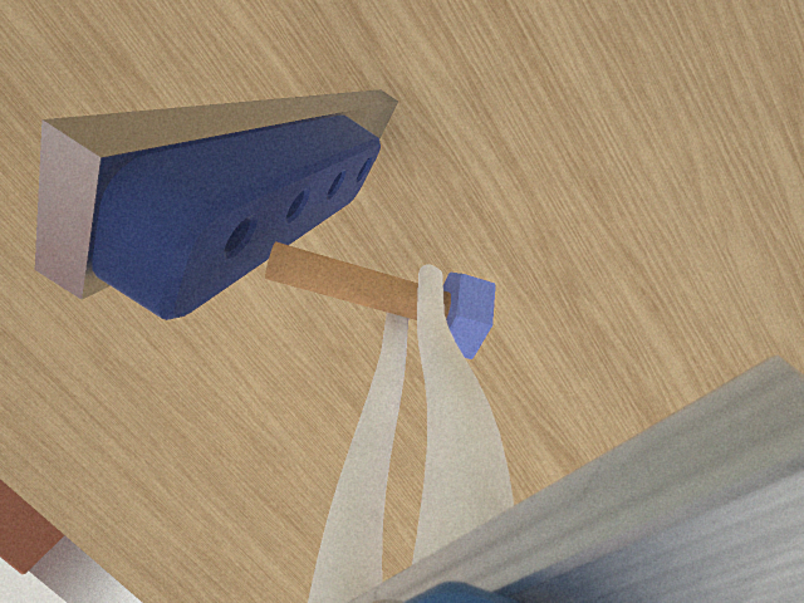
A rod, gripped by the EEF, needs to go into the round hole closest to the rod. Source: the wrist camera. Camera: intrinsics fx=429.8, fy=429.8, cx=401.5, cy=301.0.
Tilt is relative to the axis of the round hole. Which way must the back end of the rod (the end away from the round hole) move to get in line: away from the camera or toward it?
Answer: Toward it
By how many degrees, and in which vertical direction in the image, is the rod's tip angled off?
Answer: 18° down
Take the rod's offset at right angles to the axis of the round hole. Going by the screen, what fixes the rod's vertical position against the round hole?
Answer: Bring it higher
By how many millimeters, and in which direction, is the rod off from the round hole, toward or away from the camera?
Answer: 4 mm away from the camera
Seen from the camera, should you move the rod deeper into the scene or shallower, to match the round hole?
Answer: Shallower
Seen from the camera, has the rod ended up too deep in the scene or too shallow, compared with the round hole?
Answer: Too deep
